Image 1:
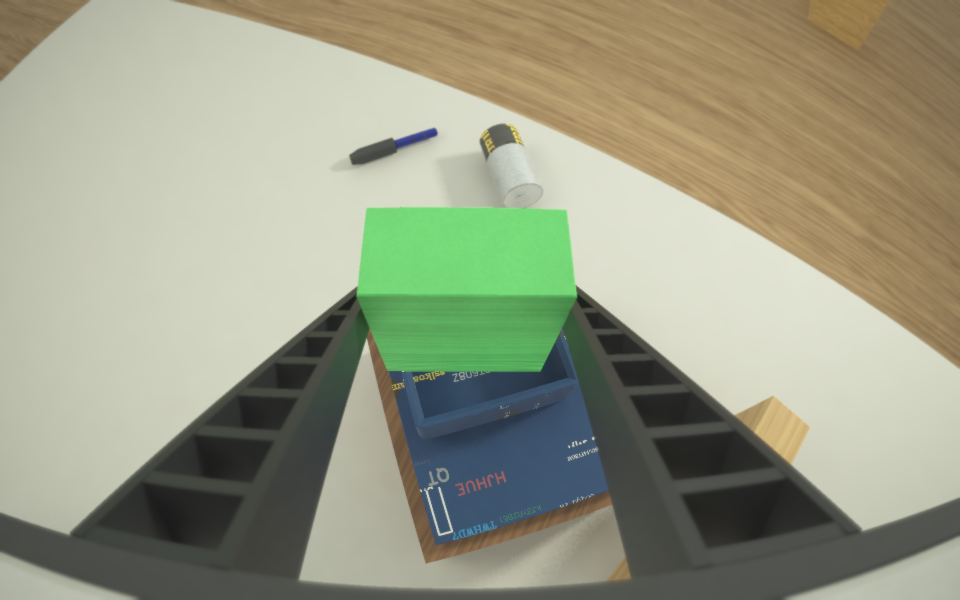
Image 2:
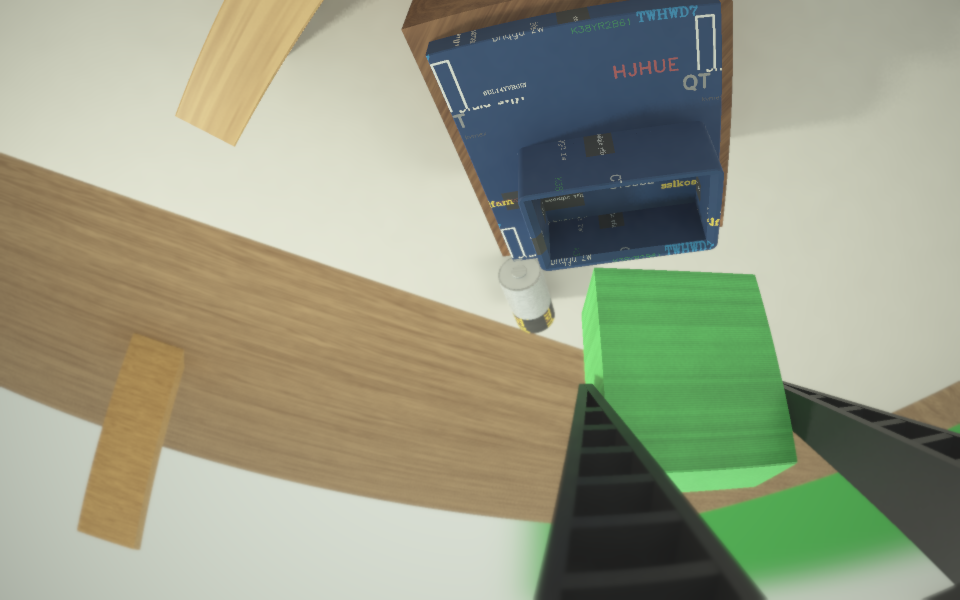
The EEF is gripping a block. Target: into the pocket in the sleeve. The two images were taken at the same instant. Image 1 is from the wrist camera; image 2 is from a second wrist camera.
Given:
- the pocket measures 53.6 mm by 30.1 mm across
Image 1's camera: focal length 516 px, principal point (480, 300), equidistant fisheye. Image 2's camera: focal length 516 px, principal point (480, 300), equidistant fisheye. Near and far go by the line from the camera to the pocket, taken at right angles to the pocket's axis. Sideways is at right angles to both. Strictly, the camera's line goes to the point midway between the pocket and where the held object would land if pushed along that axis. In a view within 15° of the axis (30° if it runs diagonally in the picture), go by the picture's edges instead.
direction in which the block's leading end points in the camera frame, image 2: [0.05, -0.84, 0.54]
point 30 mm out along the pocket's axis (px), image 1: (490, 326)
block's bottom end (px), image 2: (667, 293)

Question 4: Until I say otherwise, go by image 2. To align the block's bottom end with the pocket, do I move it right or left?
left

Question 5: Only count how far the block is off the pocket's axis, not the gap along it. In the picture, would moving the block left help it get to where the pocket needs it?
Yes
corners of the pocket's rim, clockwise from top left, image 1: (403, 338), (542, 302), (569, 376), (424, 417)
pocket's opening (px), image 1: (485, 357)
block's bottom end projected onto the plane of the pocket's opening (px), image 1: (463, 363)
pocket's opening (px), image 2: (626, 225)
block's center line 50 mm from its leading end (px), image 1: (466, 255)
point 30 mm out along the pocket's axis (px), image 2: (638, 307)
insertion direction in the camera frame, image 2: [0.05, -0.84, 0.54]

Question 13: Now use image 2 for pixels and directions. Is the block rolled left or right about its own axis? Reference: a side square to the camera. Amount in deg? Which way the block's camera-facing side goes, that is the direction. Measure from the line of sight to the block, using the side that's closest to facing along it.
right, 22 deg
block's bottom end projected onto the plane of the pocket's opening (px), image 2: (652, 221)
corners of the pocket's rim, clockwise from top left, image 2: (531, 205), (712, 179), (707, 244), (550, 264)
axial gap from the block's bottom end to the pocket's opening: 27 mm
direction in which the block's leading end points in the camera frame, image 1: [-0.04, 0.42, 0.91]

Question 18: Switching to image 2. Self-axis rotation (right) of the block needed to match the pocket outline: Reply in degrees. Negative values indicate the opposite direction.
-16

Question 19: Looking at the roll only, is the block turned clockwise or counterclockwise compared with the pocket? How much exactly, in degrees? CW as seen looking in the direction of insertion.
clockwise, 16 deg
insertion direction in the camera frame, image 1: [-0.04, 0.42, 0.91]

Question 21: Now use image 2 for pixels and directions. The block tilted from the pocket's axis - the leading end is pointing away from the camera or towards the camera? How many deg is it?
0 deg
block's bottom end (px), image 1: (463, 337)
